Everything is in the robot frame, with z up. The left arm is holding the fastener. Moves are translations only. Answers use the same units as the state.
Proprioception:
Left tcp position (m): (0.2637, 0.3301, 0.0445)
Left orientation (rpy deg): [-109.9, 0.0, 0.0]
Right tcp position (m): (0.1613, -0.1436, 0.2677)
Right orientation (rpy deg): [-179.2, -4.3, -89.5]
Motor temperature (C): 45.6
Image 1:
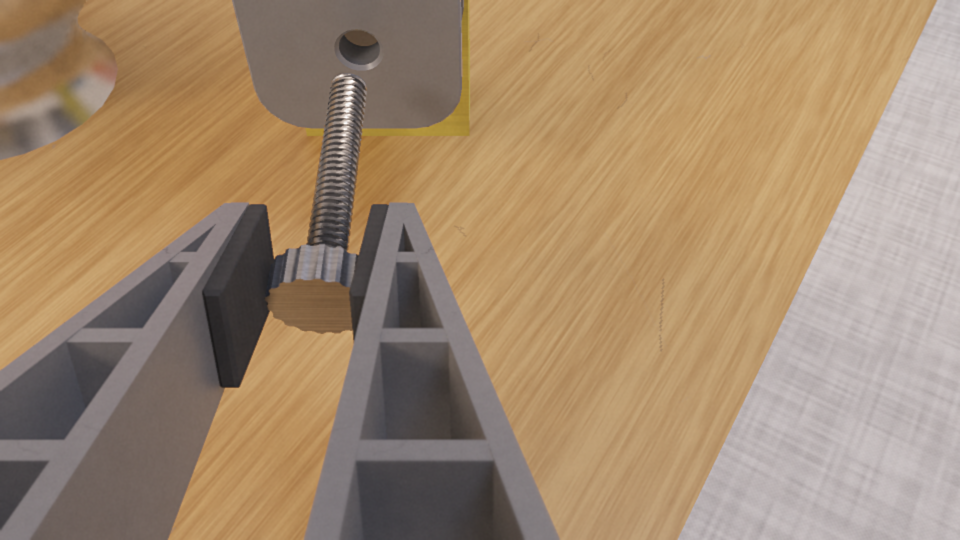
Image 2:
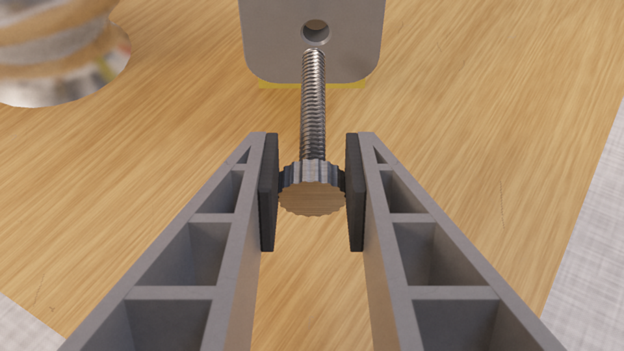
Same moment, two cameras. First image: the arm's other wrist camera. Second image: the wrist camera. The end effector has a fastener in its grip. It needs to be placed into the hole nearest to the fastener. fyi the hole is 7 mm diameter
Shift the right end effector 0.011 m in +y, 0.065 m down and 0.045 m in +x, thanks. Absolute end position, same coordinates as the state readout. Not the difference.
(0.2063, -0.1326, 0.2027)
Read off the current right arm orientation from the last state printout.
[-179.2, -4.3, -89.5]
